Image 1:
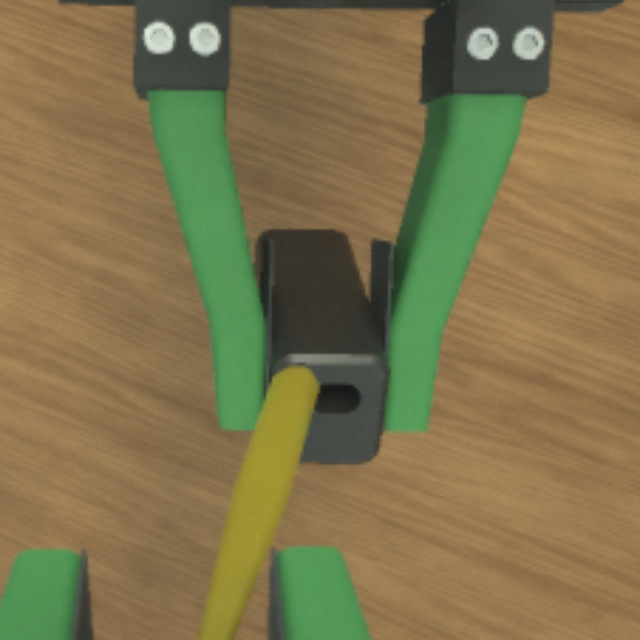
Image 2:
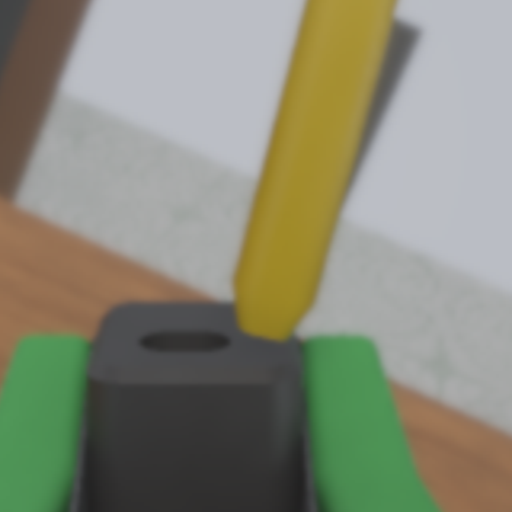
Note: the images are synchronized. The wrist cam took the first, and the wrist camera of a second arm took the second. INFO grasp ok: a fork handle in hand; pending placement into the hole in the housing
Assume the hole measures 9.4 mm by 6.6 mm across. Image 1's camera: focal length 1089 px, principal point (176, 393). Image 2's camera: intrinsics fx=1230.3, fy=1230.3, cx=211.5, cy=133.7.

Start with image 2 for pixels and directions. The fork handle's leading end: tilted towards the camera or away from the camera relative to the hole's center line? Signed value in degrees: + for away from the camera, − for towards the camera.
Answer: 1
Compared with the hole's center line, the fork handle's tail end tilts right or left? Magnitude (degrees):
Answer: Right, 14 deg
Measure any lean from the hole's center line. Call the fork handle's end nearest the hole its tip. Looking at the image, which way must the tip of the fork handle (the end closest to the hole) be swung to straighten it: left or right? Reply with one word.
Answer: right
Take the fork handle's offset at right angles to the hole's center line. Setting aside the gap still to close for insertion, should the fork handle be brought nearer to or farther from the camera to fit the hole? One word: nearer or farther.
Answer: farther
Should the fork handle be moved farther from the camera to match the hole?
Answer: Yes
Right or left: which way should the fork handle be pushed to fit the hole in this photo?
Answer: It should be pushed to the left.
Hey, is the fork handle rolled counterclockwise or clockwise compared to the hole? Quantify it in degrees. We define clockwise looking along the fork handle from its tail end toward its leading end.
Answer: Counterclockwise, 2 deg
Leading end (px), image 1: (298, 374)
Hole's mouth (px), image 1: (335, 399)
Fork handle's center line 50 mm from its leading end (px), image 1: (244, 546)
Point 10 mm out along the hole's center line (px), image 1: (342, 429)
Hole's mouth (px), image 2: (184, 341)
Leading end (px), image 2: (263, 331)
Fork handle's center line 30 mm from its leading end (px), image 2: (343, 29)
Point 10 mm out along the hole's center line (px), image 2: (184, 246)
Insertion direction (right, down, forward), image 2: [0.00, 0.99, 0.16]
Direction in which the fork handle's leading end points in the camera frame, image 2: [-0.24, 0.96, 0.17]
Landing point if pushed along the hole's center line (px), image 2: (262, 365)
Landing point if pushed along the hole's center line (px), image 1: (296, 365)
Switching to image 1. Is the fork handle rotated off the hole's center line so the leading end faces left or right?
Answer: Right
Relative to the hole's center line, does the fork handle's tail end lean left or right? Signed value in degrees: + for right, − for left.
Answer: -13
